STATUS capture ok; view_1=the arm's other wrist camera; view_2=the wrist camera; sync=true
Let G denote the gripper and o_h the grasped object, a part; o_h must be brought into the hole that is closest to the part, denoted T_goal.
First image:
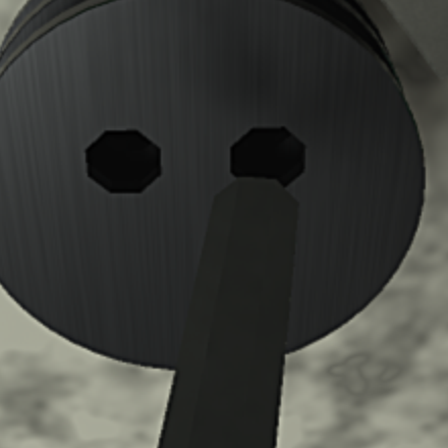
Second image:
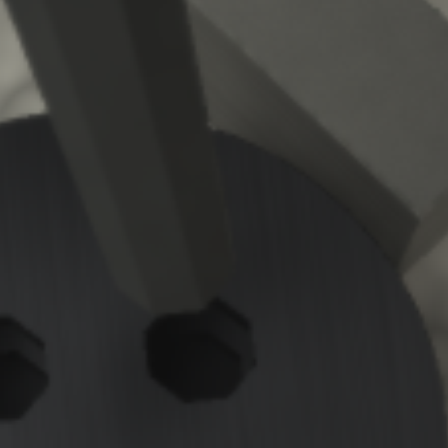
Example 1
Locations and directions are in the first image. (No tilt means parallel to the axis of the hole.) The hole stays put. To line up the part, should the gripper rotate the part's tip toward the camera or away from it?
Rotate the tip 4.1° toward the camera.
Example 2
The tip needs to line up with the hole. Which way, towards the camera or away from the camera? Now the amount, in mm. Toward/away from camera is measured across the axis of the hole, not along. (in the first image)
away, 5 mm
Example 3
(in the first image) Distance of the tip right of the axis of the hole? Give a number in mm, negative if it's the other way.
-3
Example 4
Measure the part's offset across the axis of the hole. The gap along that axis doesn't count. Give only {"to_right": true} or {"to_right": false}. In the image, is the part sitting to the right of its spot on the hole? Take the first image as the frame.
{"to_right": false}
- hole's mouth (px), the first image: (267, 159)
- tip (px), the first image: (255, 214)
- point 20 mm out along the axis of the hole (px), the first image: (275, 217)
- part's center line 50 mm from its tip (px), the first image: (224, 410)
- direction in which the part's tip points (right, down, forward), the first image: [0.14, -0.57, 0.81]
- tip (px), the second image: (173, 257)
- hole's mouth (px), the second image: (199, 348)
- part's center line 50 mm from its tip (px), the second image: (115, 56)
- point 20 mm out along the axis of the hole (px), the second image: (207, 302)
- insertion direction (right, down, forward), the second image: [-0.05, 0.19, 0.98]
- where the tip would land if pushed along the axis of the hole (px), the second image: (168, 320)
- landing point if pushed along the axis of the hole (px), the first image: (248, 140)
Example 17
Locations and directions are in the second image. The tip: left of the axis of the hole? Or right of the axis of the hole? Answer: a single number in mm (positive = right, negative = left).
-5
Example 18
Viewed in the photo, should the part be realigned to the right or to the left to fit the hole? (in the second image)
Right
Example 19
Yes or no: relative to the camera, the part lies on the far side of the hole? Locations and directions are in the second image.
Yes
